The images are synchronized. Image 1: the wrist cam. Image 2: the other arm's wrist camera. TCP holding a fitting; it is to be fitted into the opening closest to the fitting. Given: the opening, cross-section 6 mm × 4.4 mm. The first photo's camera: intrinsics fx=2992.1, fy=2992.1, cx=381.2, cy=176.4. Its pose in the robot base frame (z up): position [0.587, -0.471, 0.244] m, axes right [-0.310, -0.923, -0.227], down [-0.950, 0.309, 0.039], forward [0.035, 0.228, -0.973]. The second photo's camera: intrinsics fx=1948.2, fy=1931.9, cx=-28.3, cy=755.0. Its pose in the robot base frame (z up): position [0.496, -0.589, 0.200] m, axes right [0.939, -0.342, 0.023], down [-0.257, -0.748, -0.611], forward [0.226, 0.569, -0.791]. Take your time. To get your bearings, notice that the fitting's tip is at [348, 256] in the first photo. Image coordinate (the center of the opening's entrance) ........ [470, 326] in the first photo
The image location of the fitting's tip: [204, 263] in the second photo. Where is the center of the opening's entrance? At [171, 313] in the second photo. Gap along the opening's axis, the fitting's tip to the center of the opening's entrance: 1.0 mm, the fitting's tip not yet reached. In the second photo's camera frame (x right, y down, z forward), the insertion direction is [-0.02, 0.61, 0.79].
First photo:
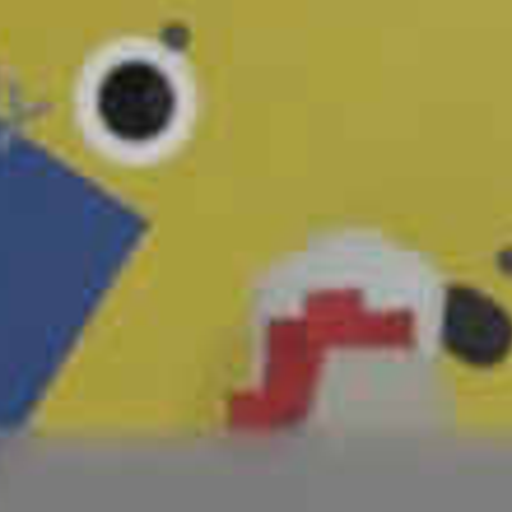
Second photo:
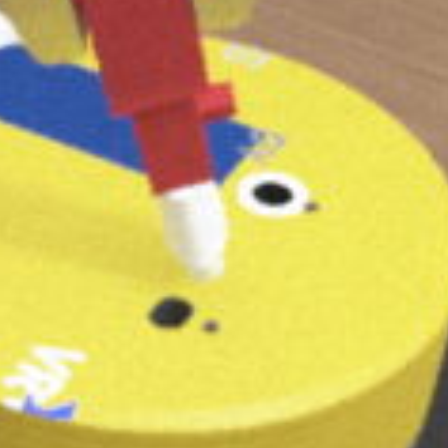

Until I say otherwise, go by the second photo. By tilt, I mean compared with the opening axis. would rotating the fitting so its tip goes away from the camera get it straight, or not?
no
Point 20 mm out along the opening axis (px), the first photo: [402, 355]
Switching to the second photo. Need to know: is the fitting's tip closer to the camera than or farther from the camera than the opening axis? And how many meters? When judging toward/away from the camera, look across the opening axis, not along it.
0.0086 m farther
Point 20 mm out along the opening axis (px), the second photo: [190, 168]
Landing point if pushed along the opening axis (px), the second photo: [203, 270]
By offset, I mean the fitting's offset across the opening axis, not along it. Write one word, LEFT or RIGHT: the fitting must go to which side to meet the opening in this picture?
LEFT
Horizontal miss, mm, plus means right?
3.0 mm
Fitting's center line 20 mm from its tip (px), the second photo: [176, 151]
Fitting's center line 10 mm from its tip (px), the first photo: [347, 312]
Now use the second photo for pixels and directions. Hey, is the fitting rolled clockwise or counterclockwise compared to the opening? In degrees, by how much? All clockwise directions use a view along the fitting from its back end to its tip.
35° counterclockwise
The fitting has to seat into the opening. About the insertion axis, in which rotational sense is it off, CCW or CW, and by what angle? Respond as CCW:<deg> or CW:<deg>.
CCW:35
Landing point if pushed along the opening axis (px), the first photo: [352, 255]
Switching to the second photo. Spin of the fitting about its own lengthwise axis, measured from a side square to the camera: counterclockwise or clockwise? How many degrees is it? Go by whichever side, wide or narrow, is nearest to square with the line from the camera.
Unclear from this view: somewhere between 23° clockwise and 5° counterclockwise. A closer look or another angle would help.
